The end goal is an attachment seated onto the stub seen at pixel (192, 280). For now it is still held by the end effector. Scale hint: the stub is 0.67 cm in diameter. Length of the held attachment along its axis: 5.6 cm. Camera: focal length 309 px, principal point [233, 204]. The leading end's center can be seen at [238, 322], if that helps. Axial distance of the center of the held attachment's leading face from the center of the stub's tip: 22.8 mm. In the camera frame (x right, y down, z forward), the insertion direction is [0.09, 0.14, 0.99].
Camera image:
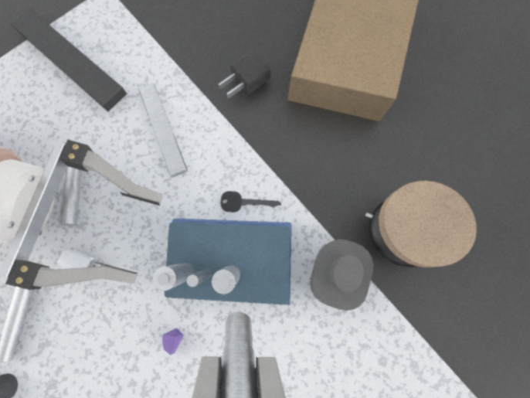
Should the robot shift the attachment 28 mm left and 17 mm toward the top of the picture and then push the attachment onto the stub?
No. Swing the attachment's tail end 4° left and 28° toward the top of the picture, pivoting on its leading end. Then make that move, and push it straight on.
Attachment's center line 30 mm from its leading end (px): [238, 375]
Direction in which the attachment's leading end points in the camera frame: [0.01, -0.34, 0.94]
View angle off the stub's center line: 14°
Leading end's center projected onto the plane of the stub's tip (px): [241, 312]
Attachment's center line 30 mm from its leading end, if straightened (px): [233, 340]
